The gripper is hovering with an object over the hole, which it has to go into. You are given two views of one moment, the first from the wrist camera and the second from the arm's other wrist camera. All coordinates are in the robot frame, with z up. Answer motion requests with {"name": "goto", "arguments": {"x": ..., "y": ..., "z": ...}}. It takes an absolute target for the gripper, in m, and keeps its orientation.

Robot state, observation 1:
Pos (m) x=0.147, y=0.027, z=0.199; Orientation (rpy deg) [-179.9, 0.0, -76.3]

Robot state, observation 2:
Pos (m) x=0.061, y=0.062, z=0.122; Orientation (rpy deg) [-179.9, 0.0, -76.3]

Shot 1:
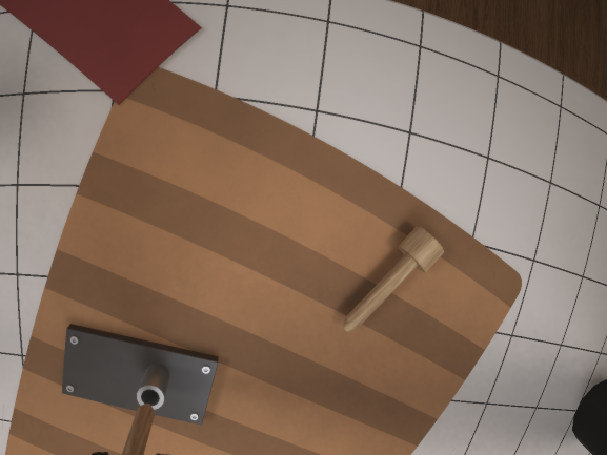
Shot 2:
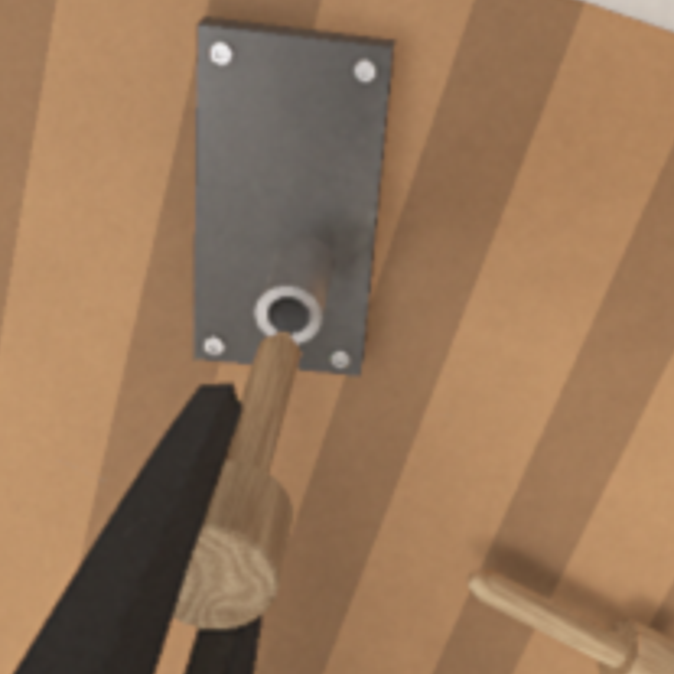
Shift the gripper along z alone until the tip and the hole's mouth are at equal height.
{"name": "goto", "arguments": {"x": 0.061, "y": 0.062, "z": 0.113}}

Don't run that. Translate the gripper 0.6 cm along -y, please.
{"name": "goto", "arguments": {"x": 0.061, "y": 0.056, "z": 0.122}}
